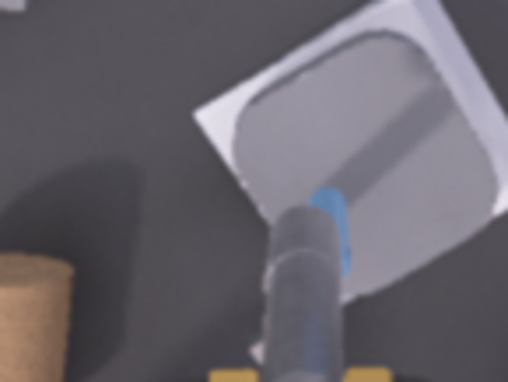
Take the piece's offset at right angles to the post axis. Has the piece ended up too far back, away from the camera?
No

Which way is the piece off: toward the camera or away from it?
Toward the camera, 7.3 mm.

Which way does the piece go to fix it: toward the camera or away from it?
Away from the camera, 7.3 mm.

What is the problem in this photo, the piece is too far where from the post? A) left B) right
A
